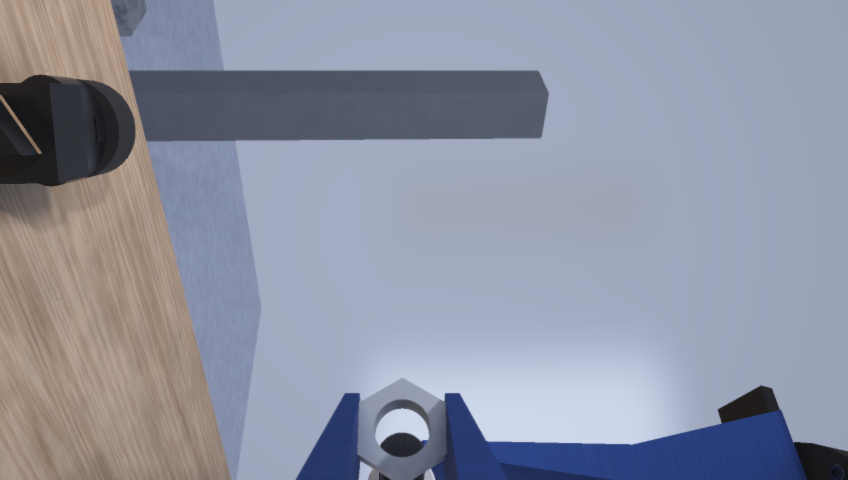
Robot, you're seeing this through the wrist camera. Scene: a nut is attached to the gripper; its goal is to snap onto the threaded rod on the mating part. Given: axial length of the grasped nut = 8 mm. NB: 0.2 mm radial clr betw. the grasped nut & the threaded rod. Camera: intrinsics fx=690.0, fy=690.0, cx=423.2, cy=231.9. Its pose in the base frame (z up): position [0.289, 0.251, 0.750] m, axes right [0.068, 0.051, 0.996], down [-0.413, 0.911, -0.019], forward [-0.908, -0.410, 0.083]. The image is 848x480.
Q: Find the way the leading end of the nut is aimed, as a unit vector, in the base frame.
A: [-1.00, 0.03, 0.04]
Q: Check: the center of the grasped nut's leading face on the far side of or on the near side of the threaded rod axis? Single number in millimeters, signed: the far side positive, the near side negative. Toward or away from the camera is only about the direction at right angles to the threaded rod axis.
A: 0.0
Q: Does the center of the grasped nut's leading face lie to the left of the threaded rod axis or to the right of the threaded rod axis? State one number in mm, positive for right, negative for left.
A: 0.0
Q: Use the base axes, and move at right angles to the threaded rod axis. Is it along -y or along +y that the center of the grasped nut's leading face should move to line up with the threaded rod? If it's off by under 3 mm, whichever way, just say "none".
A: none
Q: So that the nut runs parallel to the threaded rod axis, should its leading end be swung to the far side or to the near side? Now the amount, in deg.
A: 14° to the near side
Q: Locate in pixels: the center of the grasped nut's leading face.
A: (402, 435)
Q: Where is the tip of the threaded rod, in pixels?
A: (401, 454)
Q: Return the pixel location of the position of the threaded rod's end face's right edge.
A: (425, 454)
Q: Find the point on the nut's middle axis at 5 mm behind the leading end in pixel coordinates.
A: (402, 431)
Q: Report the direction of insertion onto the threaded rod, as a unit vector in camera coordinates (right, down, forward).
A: [-0.03, 0.64, 0.77]
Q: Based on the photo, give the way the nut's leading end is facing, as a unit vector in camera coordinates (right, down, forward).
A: [-0.03, 0.44, 0.90]
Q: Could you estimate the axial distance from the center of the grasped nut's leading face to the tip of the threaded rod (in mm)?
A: 9.1
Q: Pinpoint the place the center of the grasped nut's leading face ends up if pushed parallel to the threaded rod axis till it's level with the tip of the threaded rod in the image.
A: (401, 454)
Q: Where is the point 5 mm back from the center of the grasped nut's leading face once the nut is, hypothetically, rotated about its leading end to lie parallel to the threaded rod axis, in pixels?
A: (402, 424)
